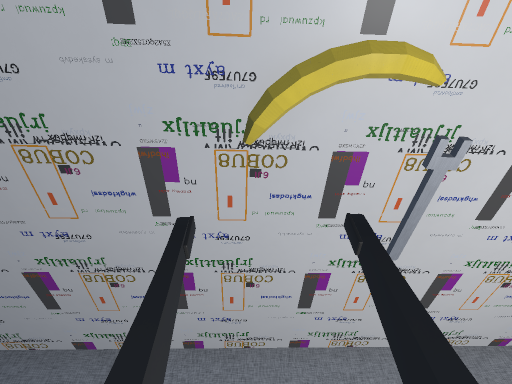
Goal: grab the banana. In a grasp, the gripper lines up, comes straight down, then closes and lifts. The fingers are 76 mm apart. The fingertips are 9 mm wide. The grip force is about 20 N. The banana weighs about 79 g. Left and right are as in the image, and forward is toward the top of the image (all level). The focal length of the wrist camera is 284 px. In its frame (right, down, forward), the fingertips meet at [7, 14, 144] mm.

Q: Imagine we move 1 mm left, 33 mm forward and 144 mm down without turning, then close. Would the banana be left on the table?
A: Yes

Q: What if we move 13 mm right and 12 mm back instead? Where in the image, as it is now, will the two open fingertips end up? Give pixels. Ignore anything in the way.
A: [222, 238] and [364, 235]

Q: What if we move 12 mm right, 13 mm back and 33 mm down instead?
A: [224, 200] and [345, 198]

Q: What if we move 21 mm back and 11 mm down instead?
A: [202, 236] and [332, 233]

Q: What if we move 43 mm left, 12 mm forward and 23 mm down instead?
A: [118, 178] and [259, 176]
